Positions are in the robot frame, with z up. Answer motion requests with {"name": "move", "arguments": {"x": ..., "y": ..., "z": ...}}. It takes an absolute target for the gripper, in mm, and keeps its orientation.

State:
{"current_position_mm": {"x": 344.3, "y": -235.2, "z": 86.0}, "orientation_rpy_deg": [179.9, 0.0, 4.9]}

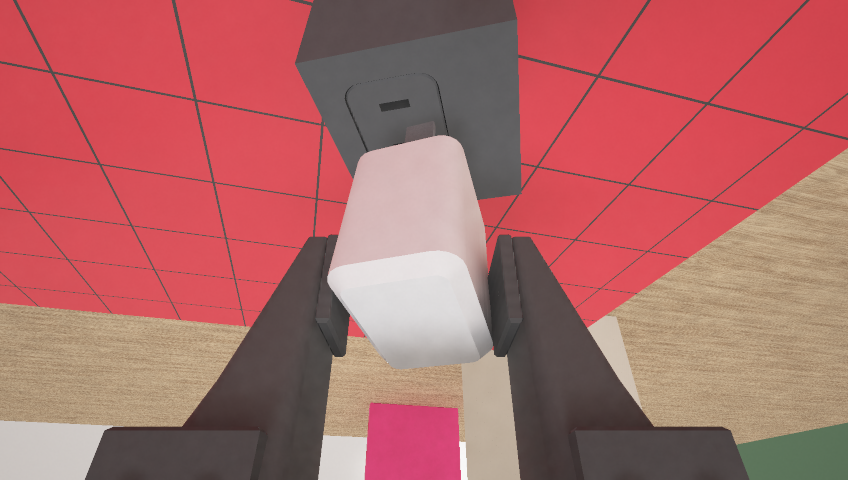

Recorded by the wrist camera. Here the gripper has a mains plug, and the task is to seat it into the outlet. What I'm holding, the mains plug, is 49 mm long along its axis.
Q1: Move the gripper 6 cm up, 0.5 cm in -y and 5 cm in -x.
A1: {"name": "move", "arguments": {"x": 294.3, "y": -240.2, "z": 146.0}}

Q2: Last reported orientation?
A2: [179.9, 0.0, 4.9]

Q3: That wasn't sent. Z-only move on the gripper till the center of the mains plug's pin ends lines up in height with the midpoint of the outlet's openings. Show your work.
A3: Now at {"x": 344.3, "y": -235.2, "z": 86.0}
Move by {"x": 0.0, "y": 0.0, "z": -8.2}
x: 344.3 + 0.0 = 344.3
y: -235.2 + 0.0 = -235.2
z: 86.0 - 8.2 = 77.8
So: {"name": "move", "arguments": {"x": 344.3, "y": -235.2, "z": 77.8}}
